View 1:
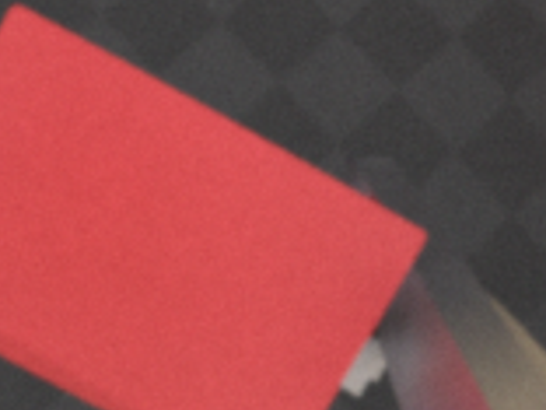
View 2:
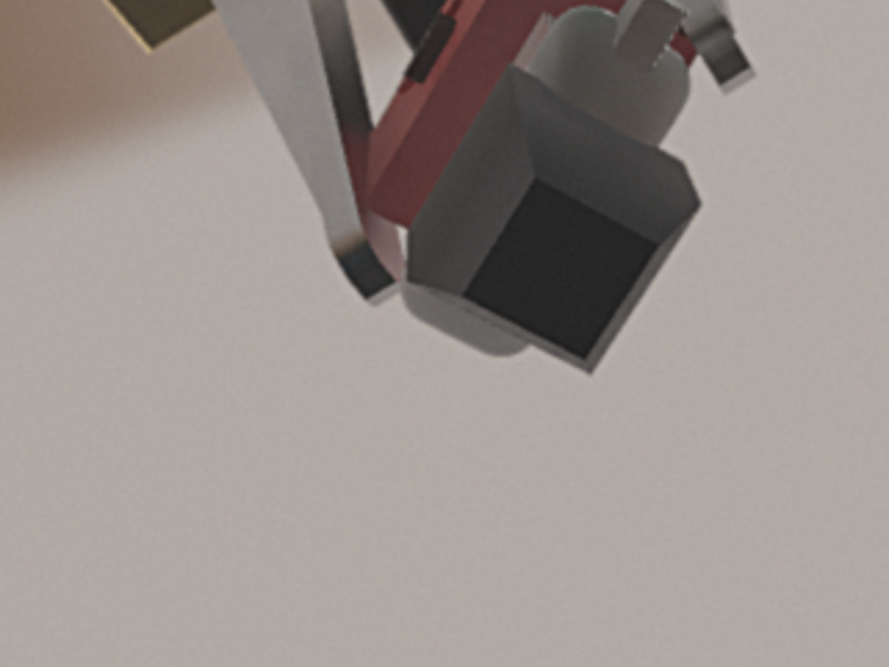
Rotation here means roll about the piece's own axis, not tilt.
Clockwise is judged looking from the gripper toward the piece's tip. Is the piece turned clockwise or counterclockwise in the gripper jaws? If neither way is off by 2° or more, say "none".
Clockwise
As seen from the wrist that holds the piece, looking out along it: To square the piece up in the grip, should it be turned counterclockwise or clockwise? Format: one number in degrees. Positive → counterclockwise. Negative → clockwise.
27
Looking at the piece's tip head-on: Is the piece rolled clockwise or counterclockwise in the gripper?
Counterclockwise
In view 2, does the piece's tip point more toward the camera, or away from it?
Toward
